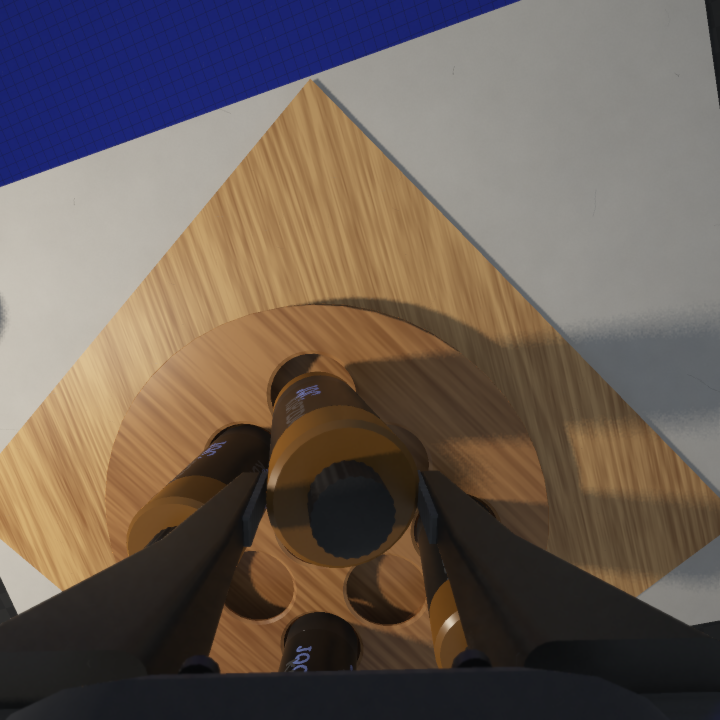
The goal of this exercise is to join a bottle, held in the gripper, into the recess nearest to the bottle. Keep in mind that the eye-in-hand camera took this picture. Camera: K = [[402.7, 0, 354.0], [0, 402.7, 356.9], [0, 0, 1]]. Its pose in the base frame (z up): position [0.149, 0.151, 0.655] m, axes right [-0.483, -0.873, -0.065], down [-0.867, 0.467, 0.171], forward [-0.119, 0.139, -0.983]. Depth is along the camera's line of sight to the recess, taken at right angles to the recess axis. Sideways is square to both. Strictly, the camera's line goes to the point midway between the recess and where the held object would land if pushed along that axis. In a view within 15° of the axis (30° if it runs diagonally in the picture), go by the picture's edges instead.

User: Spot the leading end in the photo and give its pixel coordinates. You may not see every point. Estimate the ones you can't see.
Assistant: (316, 413)

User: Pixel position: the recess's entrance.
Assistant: (312, 396)

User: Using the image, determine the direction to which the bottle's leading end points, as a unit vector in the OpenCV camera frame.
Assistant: [-0.18, -0.11, 0.98]

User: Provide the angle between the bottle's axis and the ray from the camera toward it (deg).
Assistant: 15°

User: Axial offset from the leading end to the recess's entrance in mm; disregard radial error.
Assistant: 17 mm

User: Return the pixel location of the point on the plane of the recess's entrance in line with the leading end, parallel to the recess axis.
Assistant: (321, 404)

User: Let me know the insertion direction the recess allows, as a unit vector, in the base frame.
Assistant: [0.00, 0.00, -1.00]

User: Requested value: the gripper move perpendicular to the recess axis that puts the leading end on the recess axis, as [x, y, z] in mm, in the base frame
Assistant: [6.5, 2.1, 0.0]

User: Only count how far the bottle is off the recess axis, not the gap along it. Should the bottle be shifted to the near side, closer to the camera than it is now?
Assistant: Yes

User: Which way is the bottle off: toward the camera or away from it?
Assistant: Away from the camera, 2 mm.

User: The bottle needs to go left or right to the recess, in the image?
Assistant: Left

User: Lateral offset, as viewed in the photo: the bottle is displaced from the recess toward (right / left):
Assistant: Right

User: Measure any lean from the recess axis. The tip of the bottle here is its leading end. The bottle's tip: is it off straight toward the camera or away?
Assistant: Away, by 10°.

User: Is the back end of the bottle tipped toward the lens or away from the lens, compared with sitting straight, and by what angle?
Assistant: Toward the lens, 10°

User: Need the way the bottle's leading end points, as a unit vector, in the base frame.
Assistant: [0.07, 0.24, -0.97]

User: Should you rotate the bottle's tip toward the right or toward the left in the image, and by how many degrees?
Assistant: Toward the right, 11°

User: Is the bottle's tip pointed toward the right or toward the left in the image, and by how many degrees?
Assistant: Toward the left, 11°

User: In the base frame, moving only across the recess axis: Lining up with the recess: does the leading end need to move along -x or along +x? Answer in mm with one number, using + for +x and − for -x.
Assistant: 6
